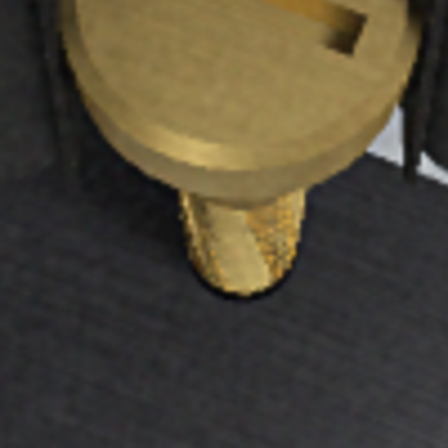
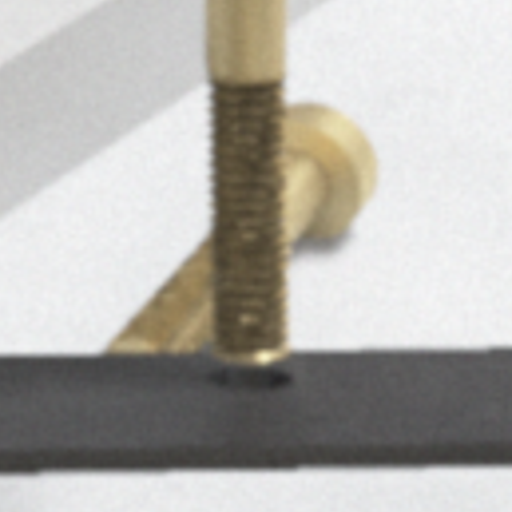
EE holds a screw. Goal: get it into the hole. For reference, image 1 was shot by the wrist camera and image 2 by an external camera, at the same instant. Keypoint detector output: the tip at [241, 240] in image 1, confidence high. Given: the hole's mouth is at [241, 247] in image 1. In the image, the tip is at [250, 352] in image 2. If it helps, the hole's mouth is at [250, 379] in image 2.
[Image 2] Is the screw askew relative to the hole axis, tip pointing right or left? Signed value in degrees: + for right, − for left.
0.0
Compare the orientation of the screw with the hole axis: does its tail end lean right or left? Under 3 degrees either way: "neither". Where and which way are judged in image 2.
neither
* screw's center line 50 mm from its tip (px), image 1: [241, 110]
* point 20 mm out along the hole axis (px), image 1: [242, 207]
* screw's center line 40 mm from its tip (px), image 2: [246, 71]
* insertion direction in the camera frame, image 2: [0.01, 1.00, 0.03]
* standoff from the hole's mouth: 0.38 cm
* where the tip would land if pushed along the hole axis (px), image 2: [250, 379]
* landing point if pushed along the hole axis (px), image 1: [241, 247]
